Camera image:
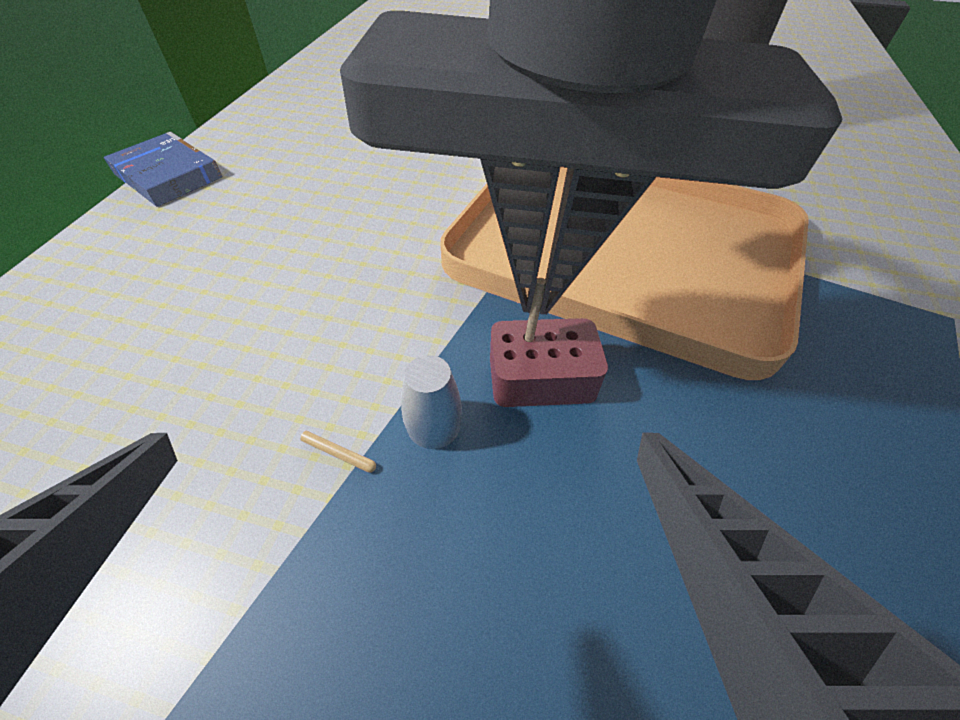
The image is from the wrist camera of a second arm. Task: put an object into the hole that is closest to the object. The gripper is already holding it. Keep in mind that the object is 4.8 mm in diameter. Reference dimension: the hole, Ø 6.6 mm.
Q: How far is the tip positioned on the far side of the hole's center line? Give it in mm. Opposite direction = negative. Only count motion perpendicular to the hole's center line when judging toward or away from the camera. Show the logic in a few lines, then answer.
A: Tip at x=529, y=338, hole at x=529, y=337
Gap along the axis ≈ 0.2 mm
Pushed straight in, it lands at x=529, y=339
Its miss has a component of 2.0 px to the near side
Scale that way ≈ 1.39 px/mm
Offset = 2.0 / 1.39 = 1.4 mm
So: -1.4
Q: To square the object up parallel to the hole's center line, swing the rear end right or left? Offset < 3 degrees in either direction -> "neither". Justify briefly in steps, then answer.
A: Tip at x=529, y=338
30 mm back along its center line: x=537, y=298
If it were straight, that would be at x=535, y=298
The difference has a component of 2.4 px right
At about 2.06 px/mm, that's 2.4 / 2.06 = 1.2 mm
Its rear end leans asin(1.2 / 30) = 2° that way, so its tip points left
So: neither
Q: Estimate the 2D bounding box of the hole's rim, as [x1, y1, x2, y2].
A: [523, 332, 535, 341]
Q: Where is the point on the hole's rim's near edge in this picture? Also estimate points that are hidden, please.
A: x=528, y=341
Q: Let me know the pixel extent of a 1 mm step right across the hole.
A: 1.9
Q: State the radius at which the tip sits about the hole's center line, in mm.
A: 1.4 mm
